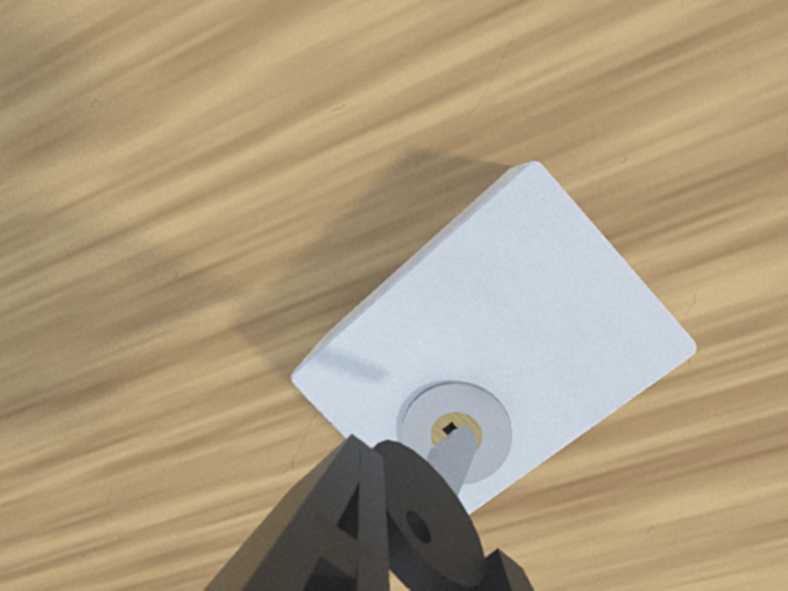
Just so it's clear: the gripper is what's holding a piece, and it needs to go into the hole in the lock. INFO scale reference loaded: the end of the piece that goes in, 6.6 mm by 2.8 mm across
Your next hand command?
Tilt the piece's rear end 9 degrees to the right and 13 degrees away from the viewer, pivoting on its tip. Turn it 3 degrees clockwise, as seen from its rear end. Shift the piece 0.0017 m to the left and 0.0113 m away from the viewer. Then guide it straight in.

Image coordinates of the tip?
(463, 431)

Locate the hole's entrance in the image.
(456, 435)

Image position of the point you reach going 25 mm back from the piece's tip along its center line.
(441, 472)

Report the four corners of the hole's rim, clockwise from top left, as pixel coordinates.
(441, 429), (451, 421), (471, 442), (460, 449)

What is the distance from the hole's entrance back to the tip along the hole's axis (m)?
0.0194

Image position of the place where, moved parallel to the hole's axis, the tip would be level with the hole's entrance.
(462, 392)

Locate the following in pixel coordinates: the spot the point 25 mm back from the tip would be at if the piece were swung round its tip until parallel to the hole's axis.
(467, 510)
